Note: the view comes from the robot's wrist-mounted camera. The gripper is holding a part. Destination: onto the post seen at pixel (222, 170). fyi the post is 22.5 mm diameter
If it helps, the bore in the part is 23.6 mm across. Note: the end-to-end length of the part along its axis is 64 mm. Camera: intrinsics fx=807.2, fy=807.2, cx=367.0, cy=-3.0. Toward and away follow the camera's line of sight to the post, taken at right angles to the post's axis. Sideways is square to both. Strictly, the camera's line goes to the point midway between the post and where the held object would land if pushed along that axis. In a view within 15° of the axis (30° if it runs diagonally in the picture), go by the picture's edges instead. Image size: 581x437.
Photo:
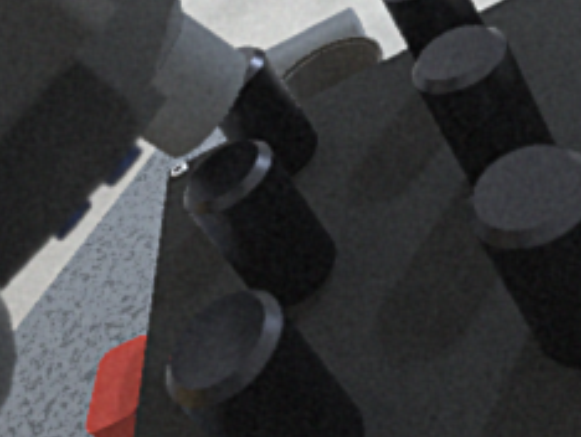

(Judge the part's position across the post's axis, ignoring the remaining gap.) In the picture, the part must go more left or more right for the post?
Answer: More left

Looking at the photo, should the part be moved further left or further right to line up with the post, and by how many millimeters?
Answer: Further left, 5.8 mm

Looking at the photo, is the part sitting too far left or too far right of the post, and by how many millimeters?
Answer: Too far right, 5.8 mm

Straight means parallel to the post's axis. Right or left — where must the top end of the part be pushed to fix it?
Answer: It must be pushed to the right.

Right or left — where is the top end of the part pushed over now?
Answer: It is pushed over to the left.

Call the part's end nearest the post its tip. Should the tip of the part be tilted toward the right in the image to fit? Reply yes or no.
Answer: no

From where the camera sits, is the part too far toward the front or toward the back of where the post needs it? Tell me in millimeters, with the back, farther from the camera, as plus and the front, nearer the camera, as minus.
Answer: +16.2 mm

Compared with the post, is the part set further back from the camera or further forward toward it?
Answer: Further back

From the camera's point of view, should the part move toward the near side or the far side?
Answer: Toward the near side.
